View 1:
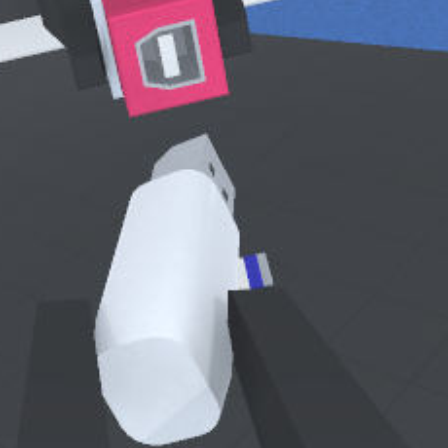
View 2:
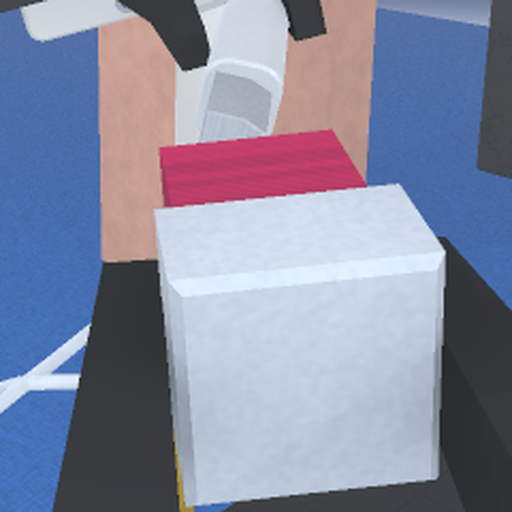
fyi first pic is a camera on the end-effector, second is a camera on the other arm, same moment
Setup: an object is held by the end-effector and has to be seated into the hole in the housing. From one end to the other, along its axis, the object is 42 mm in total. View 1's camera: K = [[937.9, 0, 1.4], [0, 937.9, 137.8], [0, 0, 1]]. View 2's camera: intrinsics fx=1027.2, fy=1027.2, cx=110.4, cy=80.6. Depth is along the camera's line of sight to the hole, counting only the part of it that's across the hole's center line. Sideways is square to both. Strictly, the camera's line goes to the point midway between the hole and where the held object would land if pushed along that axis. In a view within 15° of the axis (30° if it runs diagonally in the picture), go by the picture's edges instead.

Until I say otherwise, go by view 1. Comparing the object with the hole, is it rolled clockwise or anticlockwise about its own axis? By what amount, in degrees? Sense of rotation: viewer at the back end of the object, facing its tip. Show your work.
Across its tip, its midline runs from (165, 181) to (220, 160)
Matched to the hole, that would run from (162, 175) to (223, 167)
So it's rolled about 15° anticlockwise
=> anticlockwise, 15°
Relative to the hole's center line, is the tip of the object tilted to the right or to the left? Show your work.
Tip at (192, 171)
30 mm back along its center line: (169, 311)
If it were straight, that would be at (248, 303)
The difference has a component of 75.9 px to the left
At about 10.94 px/mm, that's 75.9 / 10.94 = 6.9 mm
Its back end leans asin(6.9 / 30) = 13° that way, so its tip points to the right
=> right
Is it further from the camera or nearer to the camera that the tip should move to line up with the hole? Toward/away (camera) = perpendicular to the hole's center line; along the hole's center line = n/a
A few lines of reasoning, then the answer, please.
View 1: tip at (192, 171), hole at (169, 57)
View 2: tip at (230, 148), hole at (248, 216)
Let g be the gap along the axis, d the offset away from view 1's camera, and s the offset to the right in view 1
s ≈ -3.5 mm
In view 1 it looks 13.5 mm out along the axis: 0.32 g + 0.95 d + 0.04 s = 13.5
In view 2 it looks 7.8 mm out along the axis: 0.51 g - 0.76 d + 0.39 s = 7.8
Solving: g = 26.2 mm, d = 5.5 mm
=> nearer
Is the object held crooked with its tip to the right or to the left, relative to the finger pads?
right
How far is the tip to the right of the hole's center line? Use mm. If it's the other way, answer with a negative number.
-3.5
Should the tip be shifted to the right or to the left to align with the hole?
right
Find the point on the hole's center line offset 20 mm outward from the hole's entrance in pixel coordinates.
(193, 104)
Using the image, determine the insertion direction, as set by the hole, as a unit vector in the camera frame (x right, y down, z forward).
[0.02, -0.37, 0.93]
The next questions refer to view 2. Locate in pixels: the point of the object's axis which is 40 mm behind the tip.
(252, 28)
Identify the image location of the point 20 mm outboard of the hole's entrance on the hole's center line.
(215, 124)
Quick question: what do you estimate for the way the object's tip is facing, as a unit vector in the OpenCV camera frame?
[-0.19, 0.39, -0.90]
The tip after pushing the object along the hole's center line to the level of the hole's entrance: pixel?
(276, 272)
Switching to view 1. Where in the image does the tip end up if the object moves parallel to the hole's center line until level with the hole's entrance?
(162, 99)
